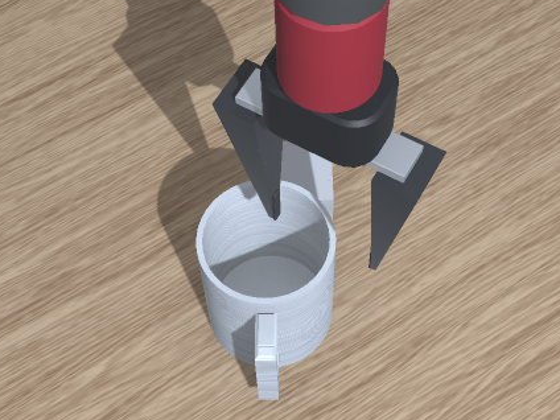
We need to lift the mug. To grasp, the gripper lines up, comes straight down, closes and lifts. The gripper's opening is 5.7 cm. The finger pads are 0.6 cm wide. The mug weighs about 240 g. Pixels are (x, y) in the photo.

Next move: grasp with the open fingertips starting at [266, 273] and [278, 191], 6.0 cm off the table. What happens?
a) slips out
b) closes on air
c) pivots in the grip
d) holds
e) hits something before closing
d
